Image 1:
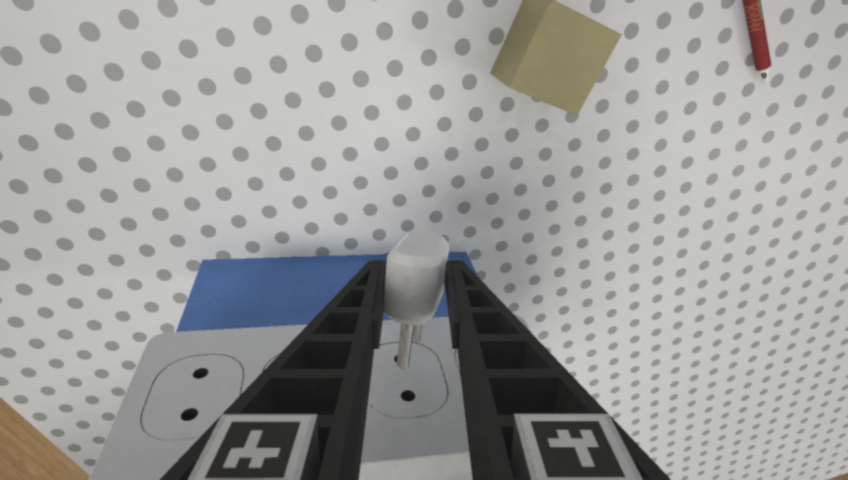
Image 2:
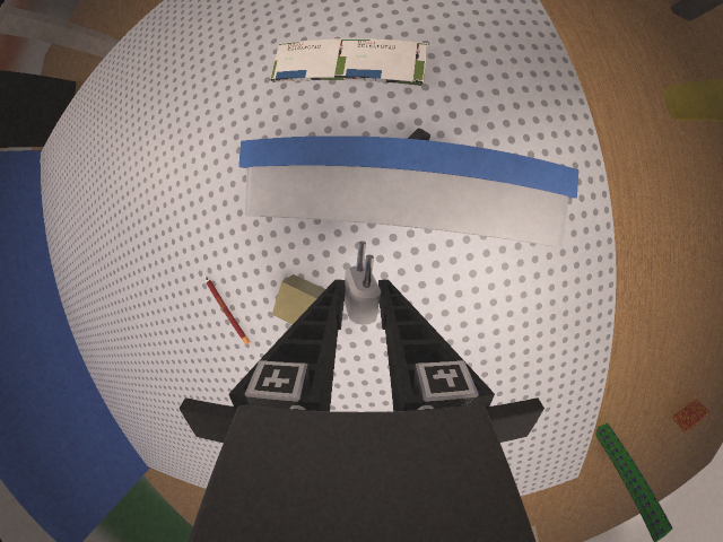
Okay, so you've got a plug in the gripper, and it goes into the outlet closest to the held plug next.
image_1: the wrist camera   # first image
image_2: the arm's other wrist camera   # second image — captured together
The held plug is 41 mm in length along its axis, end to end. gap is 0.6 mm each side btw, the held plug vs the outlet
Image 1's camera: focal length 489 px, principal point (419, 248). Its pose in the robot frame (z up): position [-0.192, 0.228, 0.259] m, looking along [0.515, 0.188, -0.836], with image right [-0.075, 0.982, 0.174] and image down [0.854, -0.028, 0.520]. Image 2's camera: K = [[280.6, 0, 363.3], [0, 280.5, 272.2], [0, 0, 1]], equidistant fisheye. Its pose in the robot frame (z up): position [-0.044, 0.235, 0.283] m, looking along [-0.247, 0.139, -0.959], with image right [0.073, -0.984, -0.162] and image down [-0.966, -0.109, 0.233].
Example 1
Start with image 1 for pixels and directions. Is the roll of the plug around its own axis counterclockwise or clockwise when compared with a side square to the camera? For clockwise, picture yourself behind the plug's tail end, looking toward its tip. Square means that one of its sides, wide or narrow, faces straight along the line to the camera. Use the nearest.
Clockwise
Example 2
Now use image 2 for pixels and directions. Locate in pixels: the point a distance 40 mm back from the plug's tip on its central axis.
(359, 308)
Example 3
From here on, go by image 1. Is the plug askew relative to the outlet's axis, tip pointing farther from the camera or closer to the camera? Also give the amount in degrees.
Closer, 14°
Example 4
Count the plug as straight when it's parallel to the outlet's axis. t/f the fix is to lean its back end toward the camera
true
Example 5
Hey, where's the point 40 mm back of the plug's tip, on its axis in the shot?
(420, 246)
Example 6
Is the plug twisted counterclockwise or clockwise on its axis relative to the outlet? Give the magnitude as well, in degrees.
Clockwise, 23°
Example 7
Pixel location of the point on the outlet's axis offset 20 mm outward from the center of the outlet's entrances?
(407, 337)
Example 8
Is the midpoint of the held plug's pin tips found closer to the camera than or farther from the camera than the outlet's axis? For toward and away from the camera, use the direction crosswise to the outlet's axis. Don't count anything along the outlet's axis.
Closer
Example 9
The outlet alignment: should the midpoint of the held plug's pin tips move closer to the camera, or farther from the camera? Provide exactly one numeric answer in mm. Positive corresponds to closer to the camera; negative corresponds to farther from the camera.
-4.1
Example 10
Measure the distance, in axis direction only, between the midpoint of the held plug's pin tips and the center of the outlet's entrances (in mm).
16.3 mm
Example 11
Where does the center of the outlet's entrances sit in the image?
(404, 376)
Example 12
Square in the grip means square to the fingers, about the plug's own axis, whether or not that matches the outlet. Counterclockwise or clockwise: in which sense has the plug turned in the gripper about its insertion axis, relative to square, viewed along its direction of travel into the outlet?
Clockwise
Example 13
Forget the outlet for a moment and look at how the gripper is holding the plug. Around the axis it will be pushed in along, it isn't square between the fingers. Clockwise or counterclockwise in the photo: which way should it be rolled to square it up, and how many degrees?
counterclockwise, 12 degrees
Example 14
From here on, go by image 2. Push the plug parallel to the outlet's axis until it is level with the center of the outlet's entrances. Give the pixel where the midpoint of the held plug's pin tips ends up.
(368, 219)
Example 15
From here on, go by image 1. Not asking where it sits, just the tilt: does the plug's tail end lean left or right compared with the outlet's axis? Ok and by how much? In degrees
Right, 1°
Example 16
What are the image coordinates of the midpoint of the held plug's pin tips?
(408, 352)
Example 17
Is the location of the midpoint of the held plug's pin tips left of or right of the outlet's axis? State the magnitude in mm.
Right, 1.0 mm
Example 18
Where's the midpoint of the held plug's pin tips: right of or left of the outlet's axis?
Right
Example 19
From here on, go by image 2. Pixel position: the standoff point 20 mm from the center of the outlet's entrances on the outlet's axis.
(367, 253)
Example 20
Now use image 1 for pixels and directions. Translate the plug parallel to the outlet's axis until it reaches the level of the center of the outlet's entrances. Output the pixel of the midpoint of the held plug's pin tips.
(406, 385)
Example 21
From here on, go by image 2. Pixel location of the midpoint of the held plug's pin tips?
(366, 248)
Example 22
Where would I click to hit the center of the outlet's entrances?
(369, 218)
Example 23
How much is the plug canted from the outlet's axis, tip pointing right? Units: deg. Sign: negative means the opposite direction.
2
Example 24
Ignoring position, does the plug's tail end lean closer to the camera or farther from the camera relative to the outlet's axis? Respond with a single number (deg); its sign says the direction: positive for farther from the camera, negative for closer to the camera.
14
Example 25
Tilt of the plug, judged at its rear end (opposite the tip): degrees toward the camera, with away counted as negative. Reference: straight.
-14°
